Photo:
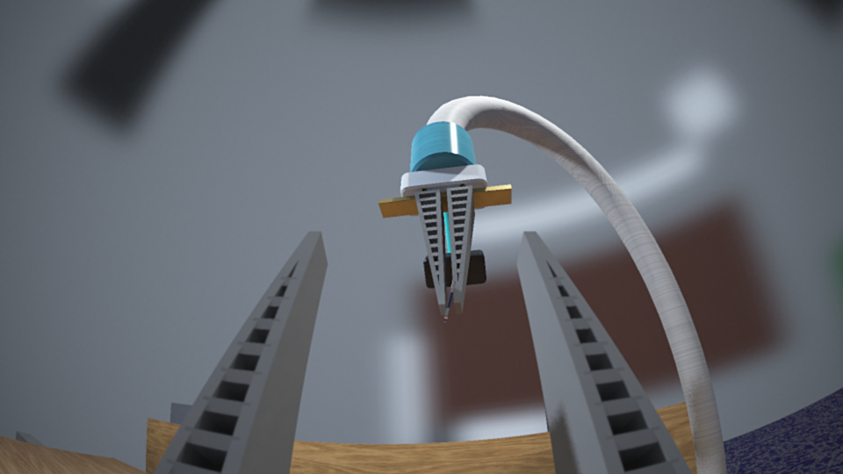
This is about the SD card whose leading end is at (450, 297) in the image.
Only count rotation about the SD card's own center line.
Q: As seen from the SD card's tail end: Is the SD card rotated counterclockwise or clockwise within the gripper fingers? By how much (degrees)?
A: counterclockwise, 17 deg

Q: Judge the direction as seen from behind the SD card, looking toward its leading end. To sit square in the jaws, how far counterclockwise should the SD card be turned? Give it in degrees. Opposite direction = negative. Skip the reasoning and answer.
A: -17

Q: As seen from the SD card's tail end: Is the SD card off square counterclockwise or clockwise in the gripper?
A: counterclockwise

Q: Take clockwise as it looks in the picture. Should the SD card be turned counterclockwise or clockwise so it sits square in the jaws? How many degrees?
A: counterclockwise, 17 deg
